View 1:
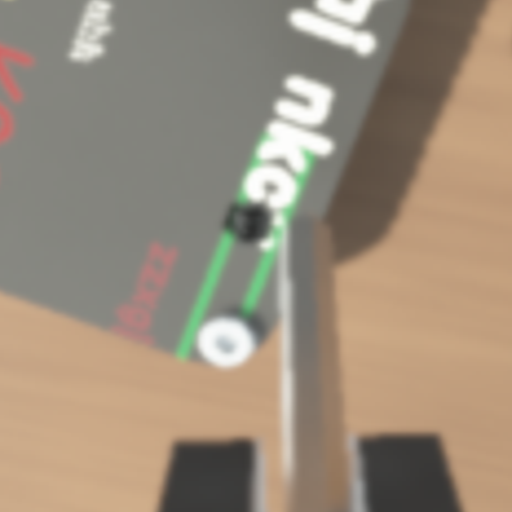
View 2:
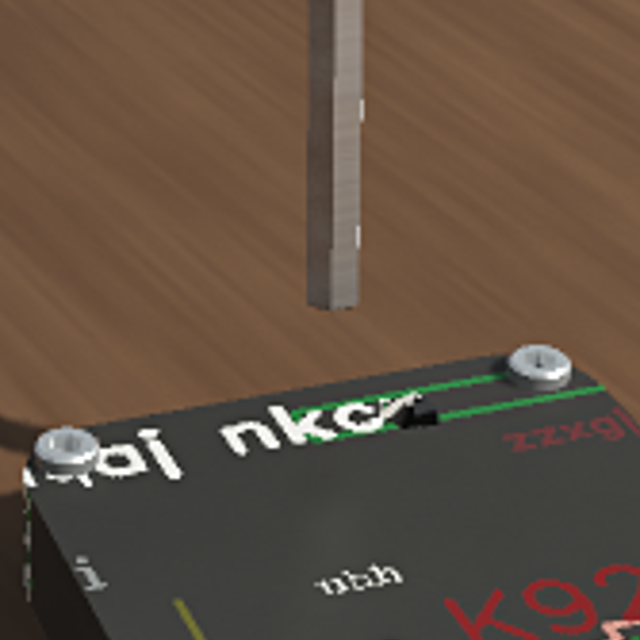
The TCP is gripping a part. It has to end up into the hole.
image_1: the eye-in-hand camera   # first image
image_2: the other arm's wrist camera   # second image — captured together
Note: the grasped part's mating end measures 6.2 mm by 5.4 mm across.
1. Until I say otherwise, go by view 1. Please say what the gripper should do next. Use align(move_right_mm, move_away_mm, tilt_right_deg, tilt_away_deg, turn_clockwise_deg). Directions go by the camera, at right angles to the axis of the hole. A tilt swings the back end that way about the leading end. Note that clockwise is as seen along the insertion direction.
align(-6.9, 5.9, -6, -2, 6)

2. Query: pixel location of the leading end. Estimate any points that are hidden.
[305, 234]

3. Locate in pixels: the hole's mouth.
[249, 222]

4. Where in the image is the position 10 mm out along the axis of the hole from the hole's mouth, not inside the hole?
[240, 260]

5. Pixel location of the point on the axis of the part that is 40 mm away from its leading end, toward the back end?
[314, 442]

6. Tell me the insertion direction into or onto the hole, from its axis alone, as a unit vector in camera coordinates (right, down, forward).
[0.09, -0.33, 0.94]

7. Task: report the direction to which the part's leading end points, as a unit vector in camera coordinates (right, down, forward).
[-0.01, -0.38, 0.92]

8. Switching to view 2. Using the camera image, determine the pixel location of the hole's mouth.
[410, 412]

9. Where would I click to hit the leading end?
[332, 301]

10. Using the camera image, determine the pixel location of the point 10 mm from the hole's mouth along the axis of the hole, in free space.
[415, 330]

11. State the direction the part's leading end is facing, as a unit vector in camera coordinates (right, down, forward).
[0.03, 0.92, 0.38]

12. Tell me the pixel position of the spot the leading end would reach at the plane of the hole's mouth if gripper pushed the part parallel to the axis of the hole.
[328, 395]

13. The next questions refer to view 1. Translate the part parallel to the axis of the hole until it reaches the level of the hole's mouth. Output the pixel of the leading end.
[312, 192]

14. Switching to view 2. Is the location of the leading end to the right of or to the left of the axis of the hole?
Left

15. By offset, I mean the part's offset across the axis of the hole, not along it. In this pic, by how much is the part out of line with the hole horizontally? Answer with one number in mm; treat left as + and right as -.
+8.8 mm
